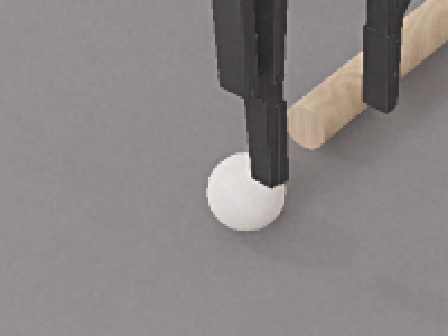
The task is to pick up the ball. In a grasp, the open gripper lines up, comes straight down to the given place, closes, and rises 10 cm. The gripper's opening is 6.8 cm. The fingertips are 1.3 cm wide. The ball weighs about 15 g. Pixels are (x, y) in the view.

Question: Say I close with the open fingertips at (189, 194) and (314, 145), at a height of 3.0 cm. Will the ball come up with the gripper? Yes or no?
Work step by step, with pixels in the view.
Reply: Way in: clear.
The fingers overlap it by 0.7 cm from their tips.
They meet a corner or a slope.
That's too steep for friction to hold.
Answer: No
